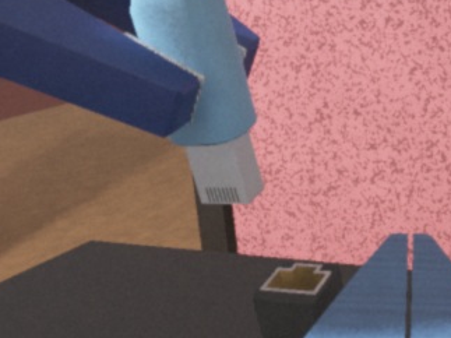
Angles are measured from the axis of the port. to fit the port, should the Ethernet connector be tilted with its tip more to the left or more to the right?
left

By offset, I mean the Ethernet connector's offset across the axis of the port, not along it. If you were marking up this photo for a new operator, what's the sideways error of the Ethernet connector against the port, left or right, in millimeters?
Left, 8.5 mm
